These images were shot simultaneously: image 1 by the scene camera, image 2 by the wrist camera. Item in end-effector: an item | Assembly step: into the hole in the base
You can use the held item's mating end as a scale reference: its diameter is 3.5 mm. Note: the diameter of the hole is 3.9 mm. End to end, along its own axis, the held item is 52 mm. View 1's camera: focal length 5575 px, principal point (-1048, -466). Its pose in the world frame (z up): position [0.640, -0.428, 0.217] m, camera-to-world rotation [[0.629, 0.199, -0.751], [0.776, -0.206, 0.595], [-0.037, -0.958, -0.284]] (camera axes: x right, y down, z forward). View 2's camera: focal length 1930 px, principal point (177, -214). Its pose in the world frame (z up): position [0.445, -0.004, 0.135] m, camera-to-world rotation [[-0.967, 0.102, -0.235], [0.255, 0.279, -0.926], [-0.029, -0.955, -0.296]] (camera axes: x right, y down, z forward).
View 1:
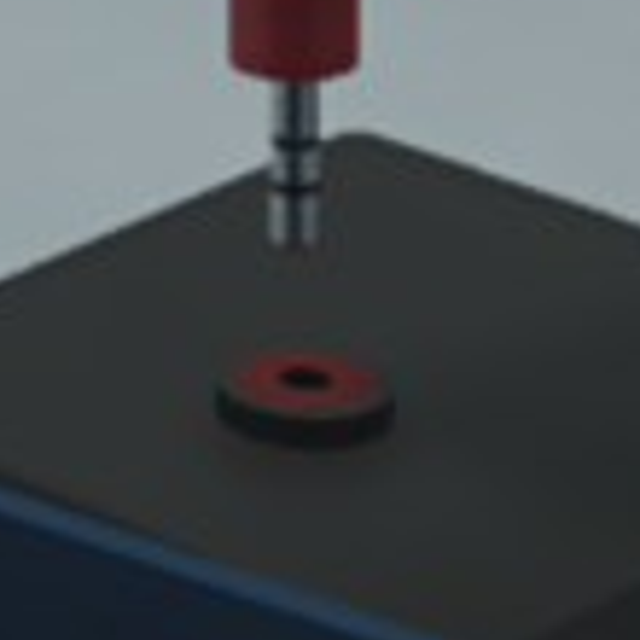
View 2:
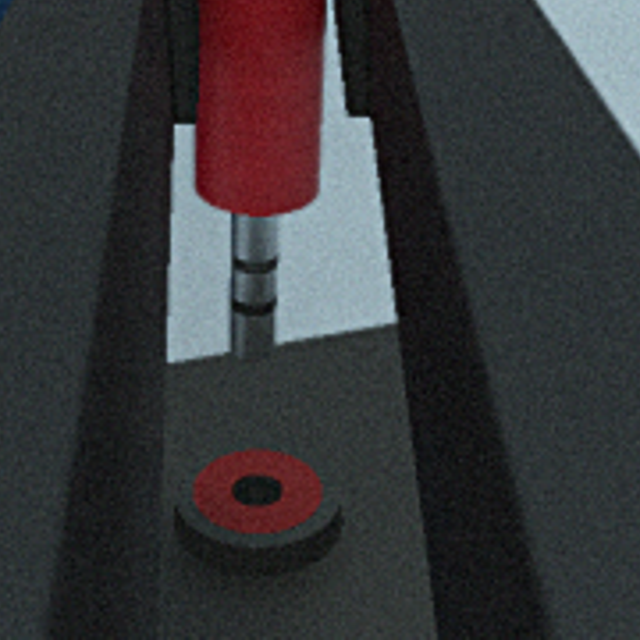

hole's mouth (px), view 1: (305, 379)
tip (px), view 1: (296, 243)
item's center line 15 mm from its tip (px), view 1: (293, 47)
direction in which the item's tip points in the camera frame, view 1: [0.07, 0.97, 0.25]
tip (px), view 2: (251, 353)
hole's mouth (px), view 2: (257, 490)
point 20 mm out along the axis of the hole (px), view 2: (252, 258)
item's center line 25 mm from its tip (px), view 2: (260, 46)
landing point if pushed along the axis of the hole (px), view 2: (254, 479)
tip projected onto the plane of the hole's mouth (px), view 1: (291, 384)

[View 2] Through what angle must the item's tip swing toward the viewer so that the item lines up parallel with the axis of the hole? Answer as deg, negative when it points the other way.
-1.0

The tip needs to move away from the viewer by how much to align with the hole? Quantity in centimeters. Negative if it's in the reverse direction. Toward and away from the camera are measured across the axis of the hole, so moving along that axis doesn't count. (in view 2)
-0.14
